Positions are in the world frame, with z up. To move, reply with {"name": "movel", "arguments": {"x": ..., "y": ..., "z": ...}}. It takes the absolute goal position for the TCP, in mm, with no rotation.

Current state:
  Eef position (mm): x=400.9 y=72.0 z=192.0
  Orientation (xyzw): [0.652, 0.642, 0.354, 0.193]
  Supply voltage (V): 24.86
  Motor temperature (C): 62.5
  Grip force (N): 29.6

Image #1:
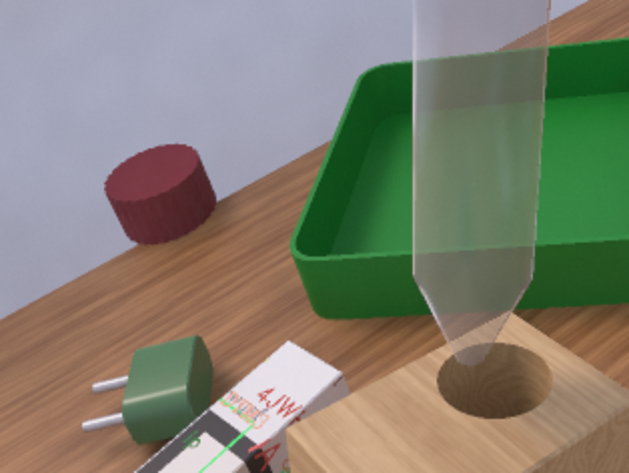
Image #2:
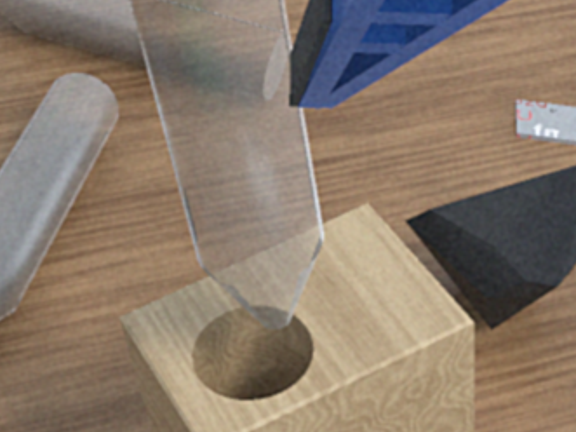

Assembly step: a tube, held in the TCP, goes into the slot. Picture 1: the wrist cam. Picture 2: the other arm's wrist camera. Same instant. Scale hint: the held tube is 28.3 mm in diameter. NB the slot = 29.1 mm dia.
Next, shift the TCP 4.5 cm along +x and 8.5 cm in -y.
{"name": "movel", "arguments": {"x": 445.9, "y": -13.0, "z": 192.0}}
